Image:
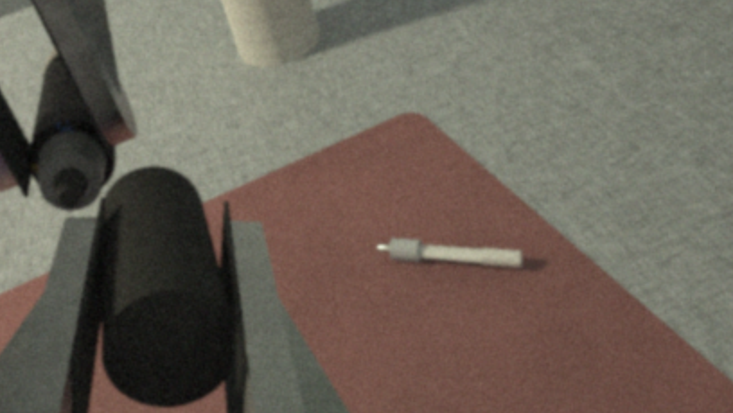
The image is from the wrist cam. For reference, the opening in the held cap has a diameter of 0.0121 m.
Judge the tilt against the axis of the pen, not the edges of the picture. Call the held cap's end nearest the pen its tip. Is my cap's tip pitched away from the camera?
Yes.
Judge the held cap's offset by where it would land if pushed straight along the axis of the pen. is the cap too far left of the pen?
no
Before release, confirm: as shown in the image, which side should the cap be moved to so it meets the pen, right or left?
Left
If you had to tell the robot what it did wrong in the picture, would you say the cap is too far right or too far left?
I'd say it's too far right.
